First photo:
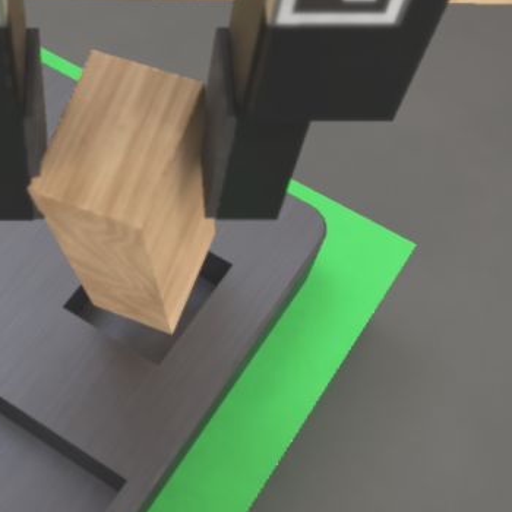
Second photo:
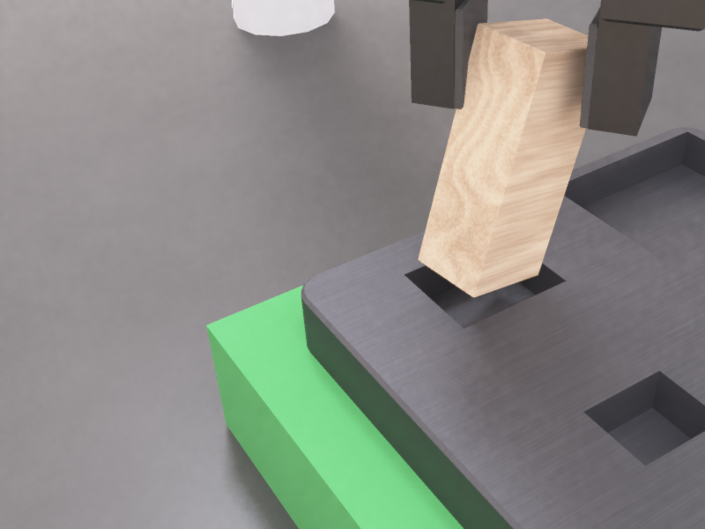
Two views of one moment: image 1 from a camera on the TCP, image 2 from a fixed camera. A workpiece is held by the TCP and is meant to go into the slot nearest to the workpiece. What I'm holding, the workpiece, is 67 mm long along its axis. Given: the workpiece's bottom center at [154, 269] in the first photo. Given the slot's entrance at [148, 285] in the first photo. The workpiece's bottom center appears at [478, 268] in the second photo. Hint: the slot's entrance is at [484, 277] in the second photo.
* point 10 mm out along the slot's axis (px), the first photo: [151, 263]
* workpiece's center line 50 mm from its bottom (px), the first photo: [128, 180]
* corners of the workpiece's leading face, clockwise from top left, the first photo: [137, 207], [215, 234], [172, 334], [94, 305]
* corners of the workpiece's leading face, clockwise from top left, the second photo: [417, 260], [482, 241], [537, 275], [473, 298]
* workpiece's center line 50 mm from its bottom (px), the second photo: [527, 99]
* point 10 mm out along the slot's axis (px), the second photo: [484, 249]
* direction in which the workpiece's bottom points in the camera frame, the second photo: [-0.19, 0.86, 0.48]
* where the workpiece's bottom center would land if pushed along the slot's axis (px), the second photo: [478, 280]
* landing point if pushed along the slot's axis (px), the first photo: [153, 279]
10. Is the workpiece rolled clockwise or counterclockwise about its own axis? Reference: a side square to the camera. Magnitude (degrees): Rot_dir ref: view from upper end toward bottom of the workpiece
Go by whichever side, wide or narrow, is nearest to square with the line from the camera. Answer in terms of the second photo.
clockwise, 34°
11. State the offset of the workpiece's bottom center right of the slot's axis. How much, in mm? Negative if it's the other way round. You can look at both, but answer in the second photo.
-1.7
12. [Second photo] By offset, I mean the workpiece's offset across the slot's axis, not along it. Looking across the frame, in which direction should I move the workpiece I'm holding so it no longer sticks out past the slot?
To the right.
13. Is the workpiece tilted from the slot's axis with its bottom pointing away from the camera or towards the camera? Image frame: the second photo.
towards
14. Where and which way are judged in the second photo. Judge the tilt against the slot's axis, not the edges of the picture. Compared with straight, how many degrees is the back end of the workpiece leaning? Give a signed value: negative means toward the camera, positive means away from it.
+9°
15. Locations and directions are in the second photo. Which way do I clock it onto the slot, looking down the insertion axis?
Clockwise
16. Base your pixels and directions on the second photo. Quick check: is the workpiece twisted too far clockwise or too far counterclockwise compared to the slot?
counterclockwise
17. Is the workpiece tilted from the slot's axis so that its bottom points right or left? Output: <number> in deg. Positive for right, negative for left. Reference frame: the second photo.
-13
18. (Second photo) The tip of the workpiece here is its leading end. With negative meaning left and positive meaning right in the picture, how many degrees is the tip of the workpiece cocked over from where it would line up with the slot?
-13°
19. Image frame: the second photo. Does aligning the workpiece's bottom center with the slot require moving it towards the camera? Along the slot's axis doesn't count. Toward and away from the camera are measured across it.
no
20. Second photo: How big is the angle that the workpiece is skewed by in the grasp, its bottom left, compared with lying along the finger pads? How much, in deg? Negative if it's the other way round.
10
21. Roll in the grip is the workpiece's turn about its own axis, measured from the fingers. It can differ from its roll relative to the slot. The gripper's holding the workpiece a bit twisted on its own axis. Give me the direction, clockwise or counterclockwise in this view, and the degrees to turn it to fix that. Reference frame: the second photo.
Counterclockwise, 24°
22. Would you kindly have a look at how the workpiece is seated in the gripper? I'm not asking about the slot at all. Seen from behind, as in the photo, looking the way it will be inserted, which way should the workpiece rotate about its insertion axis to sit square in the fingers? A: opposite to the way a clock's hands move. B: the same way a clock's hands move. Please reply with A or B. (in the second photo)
A
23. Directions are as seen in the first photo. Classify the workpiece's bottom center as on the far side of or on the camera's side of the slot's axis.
far side
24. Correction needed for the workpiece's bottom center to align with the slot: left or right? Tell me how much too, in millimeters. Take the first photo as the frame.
left, 0.9 mm
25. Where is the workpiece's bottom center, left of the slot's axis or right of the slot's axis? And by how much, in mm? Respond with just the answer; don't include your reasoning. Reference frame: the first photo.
right, 0.9 mm
